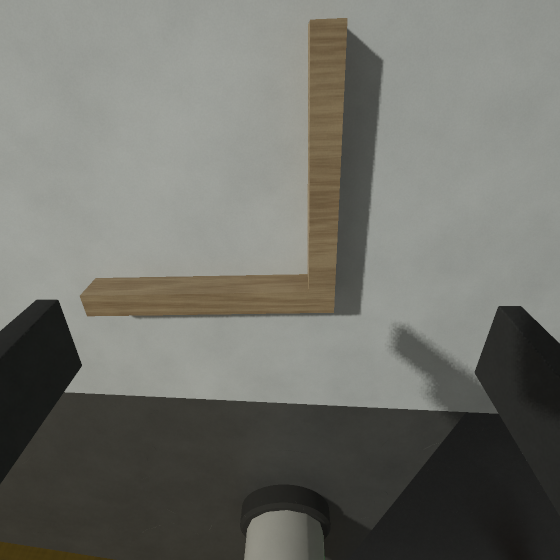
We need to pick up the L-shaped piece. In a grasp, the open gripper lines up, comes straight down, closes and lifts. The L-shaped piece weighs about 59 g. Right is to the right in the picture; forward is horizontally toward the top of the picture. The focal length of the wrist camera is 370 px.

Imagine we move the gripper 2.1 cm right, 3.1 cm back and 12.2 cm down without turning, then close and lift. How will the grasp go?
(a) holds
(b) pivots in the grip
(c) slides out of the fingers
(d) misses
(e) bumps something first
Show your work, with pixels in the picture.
Open fingertips: (228, 244) and (411, 246)
Their height above the table: 1.3 cm
Way in: clear.
The fingers overlap it by 0.8 cm from their tips.
Width at the pads: 1.5 cm
Once gripped, the pads press on it head-on.
Weight: about 59 g
Center of mass: (257, 244), 3.8 cm horizontally from the middle of where it's gripped
The pads can hold that.
Answer: a

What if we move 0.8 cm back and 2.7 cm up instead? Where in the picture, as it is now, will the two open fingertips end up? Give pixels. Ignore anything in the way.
(14, 451) and (536, 463)

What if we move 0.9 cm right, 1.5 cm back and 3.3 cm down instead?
(155, 310) and (457, 314)
